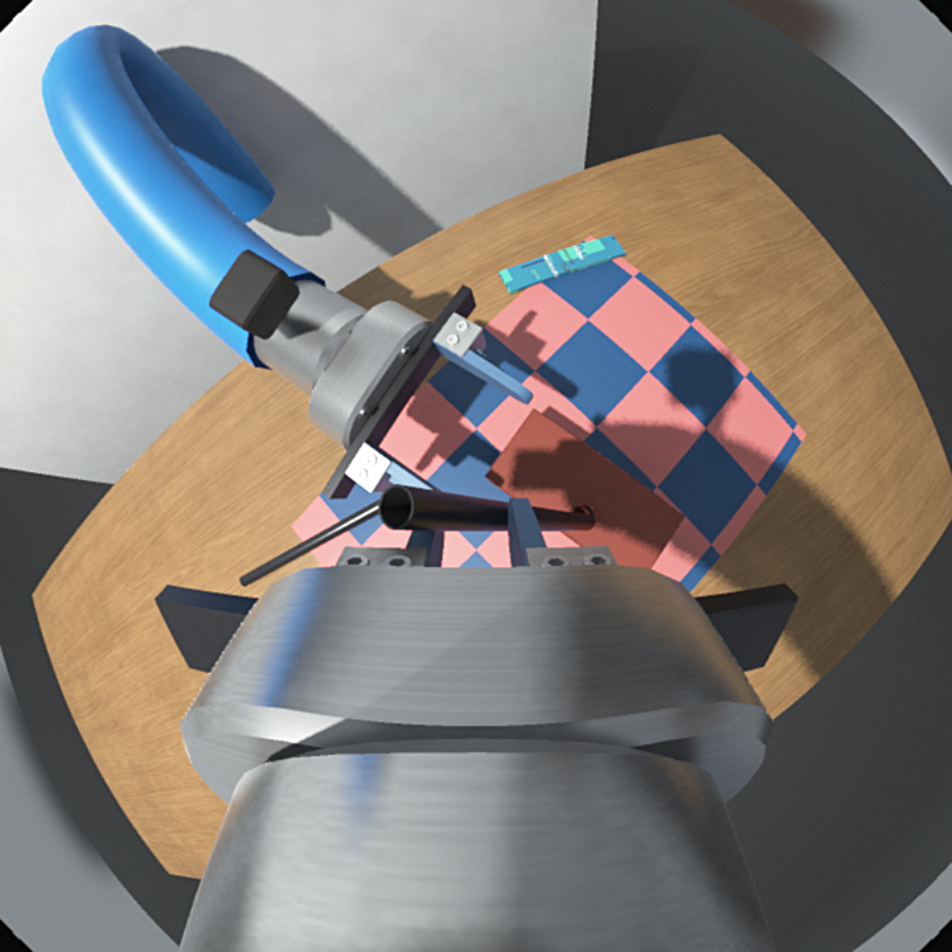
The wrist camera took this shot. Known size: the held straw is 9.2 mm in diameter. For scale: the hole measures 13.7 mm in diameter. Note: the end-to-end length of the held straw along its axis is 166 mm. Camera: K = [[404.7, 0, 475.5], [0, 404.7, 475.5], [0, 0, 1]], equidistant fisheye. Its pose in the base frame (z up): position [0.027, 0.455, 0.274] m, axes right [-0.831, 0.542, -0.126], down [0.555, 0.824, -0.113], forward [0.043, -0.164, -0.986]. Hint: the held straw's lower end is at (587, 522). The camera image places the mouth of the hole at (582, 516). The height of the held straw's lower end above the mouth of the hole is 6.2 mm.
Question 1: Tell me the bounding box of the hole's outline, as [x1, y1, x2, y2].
[571, 504, 594, 528]
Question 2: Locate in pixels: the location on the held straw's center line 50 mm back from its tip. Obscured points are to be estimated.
(563, 521)
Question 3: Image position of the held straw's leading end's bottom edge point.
(587, 530)
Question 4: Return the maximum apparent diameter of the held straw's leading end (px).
16 px
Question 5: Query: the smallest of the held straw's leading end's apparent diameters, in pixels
15 px
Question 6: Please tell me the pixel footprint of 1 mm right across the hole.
1.7
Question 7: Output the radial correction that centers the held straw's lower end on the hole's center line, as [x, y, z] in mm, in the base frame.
[-0.5, -4.0, 0.0]
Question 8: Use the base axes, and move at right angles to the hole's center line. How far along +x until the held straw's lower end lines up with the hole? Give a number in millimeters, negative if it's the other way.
-1
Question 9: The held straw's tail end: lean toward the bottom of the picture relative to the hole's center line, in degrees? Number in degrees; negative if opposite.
-1
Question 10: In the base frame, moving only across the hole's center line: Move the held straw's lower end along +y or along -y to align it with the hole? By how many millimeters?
-y, 4 mm
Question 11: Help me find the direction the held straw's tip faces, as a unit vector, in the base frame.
[-0.29, 0.22, -0.93]
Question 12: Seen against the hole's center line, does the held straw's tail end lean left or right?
Left
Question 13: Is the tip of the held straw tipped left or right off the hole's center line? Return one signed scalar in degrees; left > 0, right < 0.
-21
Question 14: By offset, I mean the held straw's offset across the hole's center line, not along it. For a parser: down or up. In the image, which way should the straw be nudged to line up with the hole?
up
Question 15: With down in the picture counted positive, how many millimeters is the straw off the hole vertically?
4 mm
